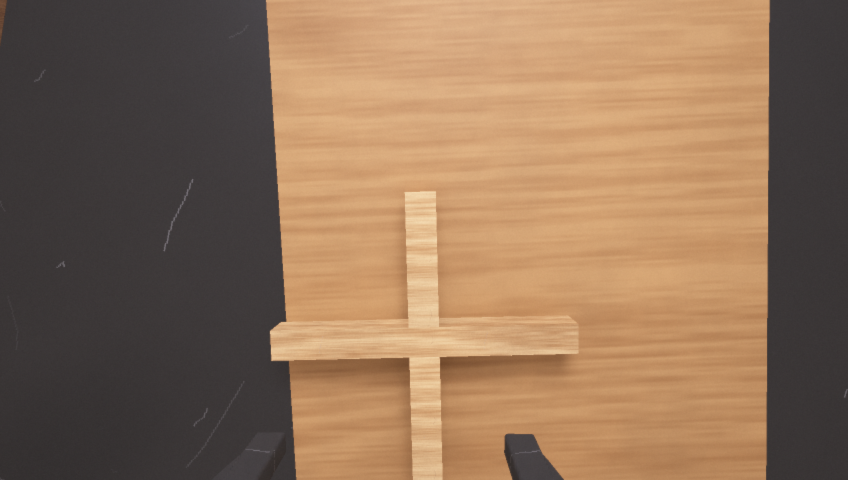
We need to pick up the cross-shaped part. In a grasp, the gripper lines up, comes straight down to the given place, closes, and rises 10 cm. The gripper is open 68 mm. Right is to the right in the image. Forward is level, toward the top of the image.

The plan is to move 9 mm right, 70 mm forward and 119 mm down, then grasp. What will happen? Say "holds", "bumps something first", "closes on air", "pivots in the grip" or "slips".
holds

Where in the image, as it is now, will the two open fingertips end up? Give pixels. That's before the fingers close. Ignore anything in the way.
(361, 212) and (488, 212)

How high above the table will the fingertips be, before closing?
12 mm
